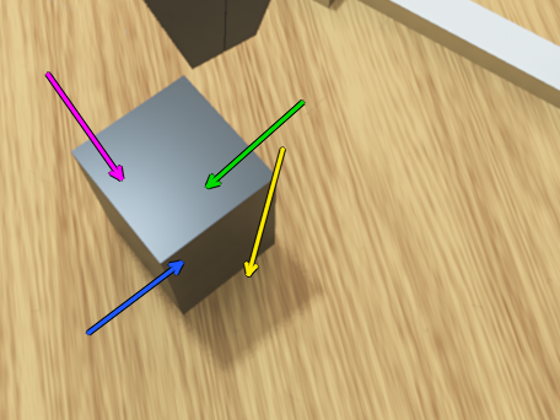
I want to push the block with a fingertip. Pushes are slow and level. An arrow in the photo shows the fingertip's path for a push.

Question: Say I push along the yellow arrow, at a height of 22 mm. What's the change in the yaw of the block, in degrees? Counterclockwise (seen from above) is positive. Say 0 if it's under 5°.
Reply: -45
